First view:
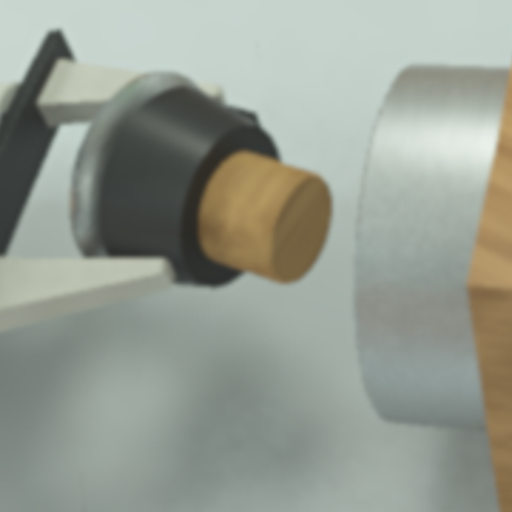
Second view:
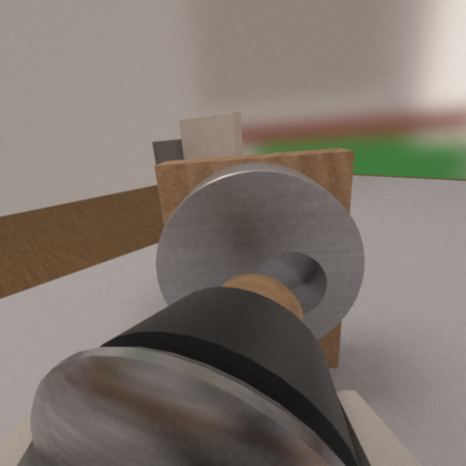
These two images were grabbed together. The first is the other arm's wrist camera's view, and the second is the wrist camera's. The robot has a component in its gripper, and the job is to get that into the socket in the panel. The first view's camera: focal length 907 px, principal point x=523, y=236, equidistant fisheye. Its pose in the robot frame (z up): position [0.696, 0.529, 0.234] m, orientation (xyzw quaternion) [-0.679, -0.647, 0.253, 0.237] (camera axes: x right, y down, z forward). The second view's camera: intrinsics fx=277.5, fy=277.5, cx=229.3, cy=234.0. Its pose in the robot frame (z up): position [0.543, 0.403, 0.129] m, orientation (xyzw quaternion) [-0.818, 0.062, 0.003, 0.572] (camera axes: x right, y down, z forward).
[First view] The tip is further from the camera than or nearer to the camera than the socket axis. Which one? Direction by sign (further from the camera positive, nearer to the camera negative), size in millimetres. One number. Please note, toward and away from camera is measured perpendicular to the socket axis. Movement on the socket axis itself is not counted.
2.7
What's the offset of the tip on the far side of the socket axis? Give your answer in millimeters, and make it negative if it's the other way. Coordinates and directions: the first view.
2.7
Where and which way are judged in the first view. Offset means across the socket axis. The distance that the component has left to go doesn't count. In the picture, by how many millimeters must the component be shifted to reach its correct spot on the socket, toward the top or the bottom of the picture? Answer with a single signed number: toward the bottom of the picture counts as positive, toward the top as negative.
+14.4 mm
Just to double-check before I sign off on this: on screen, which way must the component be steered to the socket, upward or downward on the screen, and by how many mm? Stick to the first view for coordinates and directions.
Downward, 14.4 mm
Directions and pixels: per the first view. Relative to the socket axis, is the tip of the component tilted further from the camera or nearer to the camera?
nearer
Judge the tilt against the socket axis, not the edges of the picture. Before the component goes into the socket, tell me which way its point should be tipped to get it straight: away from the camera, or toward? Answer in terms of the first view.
Away
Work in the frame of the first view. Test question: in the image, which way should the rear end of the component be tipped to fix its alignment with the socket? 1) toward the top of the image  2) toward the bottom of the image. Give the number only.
2
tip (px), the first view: x=303, y=230
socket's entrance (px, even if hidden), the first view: x=398, y=299
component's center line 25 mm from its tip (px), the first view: x=221, y=203
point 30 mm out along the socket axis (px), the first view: x=276, y=288
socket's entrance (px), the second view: x=288, y=286
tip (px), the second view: x=258, y=311
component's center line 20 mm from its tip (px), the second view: x=239, y=358
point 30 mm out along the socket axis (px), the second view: x=302, y=338
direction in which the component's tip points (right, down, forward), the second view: [0.32, -0.35, 0.88]
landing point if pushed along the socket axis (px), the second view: x=255, y=272
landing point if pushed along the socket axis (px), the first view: x=405, y=237
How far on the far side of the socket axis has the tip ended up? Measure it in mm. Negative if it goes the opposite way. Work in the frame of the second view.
-8.3
